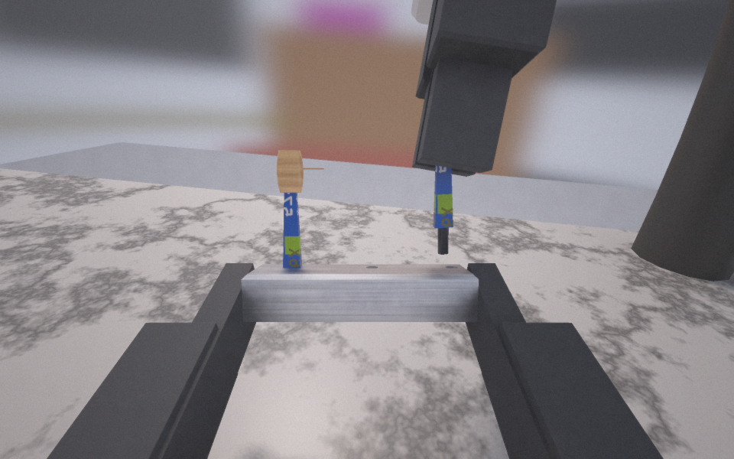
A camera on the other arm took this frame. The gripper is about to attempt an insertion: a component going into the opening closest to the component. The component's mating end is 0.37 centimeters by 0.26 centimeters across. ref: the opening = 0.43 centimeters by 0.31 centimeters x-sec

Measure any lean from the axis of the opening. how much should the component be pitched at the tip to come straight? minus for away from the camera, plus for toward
+9°
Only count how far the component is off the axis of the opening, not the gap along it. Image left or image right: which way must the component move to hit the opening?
Image right
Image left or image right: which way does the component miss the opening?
Image left
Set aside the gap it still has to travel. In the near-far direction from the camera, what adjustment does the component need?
Move it farther from the camera.
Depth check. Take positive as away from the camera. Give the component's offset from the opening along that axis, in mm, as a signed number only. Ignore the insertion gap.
-3
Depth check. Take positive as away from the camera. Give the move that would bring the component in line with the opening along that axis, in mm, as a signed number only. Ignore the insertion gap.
+3
